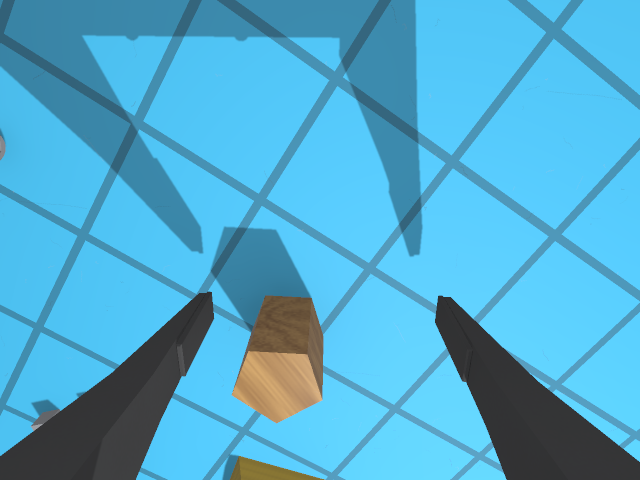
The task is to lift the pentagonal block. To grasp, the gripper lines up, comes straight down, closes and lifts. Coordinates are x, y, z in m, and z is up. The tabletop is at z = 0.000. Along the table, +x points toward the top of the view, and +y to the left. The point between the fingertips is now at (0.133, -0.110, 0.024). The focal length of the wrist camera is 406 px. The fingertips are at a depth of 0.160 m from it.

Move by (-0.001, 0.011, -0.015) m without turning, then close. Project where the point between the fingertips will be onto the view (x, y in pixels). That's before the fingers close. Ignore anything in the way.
(298, 291)

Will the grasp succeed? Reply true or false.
false
